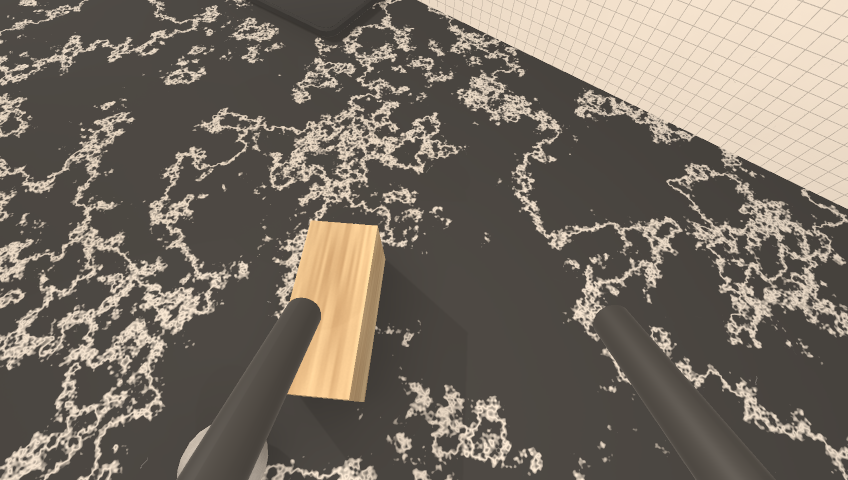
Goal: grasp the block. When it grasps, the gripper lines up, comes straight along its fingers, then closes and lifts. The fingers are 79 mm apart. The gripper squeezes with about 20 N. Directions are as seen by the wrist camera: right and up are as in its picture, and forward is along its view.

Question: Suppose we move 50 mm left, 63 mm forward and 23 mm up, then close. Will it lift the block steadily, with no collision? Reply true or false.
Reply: false

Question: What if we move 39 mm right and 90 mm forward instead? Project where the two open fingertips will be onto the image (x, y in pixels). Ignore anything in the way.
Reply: (441, 278) and (585, 281)

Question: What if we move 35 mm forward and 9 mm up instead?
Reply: (347, 271) and (550, 276)

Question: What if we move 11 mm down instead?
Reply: (321, 351) and (592, 357)

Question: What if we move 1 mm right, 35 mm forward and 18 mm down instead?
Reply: (351, 339) and (553, 344)
